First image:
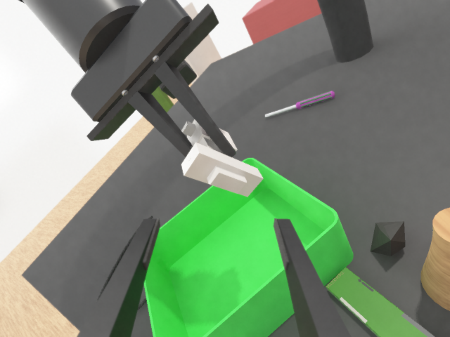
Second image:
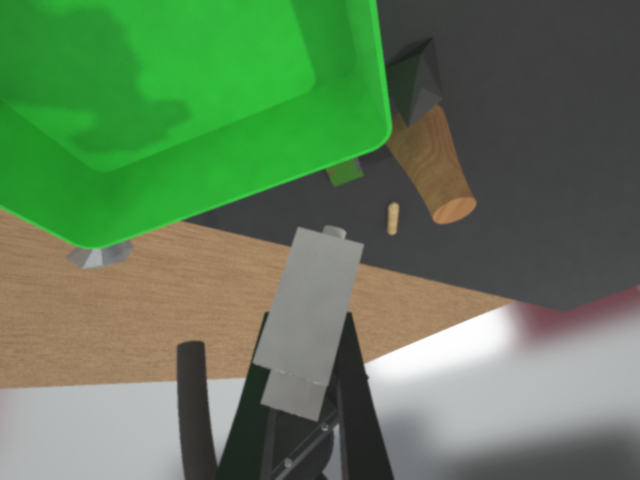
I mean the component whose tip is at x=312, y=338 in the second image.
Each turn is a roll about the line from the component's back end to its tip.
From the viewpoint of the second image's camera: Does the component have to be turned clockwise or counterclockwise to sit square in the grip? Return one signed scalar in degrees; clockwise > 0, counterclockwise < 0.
-16.1
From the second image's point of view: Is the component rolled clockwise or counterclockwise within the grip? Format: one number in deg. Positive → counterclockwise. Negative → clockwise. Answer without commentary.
-16.1
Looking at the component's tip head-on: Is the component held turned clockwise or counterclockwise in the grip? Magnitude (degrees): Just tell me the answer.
Counterclockwise, 16.1 deg
